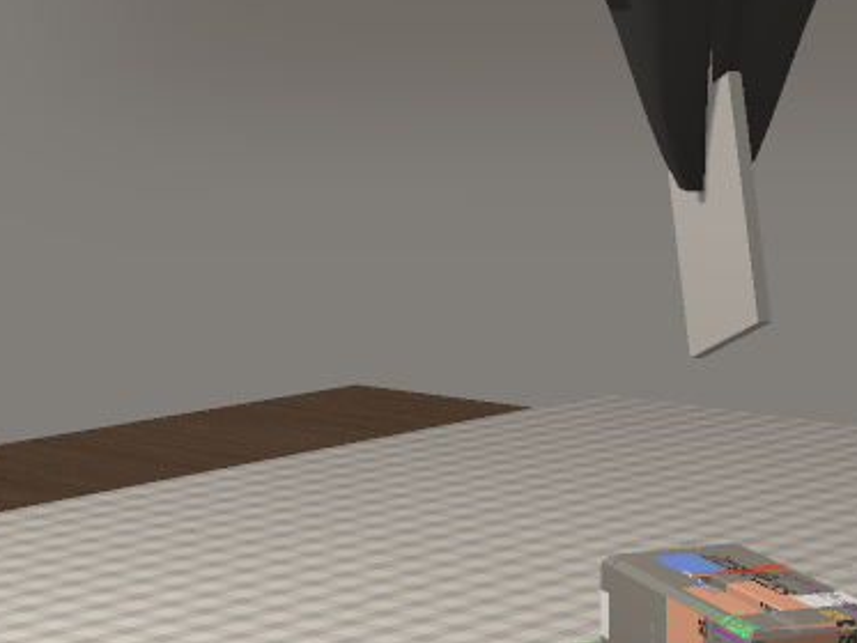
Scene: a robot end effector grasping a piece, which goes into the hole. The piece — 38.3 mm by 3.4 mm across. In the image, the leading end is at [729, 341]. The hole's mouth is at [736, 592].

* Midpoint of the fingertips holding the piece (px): [709, 191]
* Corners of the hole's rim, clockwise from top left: [694, 575], [709, 573], [781, 609], [765, 611]
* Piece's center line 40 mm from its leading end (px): [709, 174]
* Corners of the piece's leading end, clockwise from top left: [690, 358], [758, 322], [771, 322], [703, 358]
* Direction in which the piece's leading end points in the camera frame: [0.13, 0.98, -0.16]
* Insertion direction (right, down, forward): [-0.02, 0.99, 0.15]
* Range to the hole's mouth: 58.2 cm
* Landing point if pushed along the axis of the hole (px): [727, 592]

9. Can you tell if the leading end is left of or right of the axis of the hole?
Left

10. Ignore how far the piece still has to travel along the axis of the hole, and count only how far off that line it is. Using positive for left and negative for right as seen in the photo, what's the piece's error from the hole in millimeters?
+2.1 mm

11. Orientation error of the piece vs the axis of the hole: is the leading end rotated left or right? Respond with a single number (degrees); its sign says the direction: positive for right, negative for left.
7.3

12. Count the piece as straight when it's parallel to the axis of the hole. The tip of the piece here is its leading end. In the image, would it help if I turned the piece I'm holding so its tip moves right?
No

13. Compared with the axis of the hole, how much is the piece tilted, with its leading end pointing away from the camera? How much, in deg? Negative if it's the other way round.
-18.4

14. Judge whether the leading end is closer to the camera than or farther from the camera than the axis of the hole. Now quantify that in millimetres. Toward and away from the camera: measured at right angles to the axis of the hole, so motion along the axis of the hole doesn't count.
Unclear from this view: somewhere between 7.0 mm closer and 3.0 mm farther. A closer look or another angle would help.
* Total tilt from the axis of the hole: 19.7 degrees
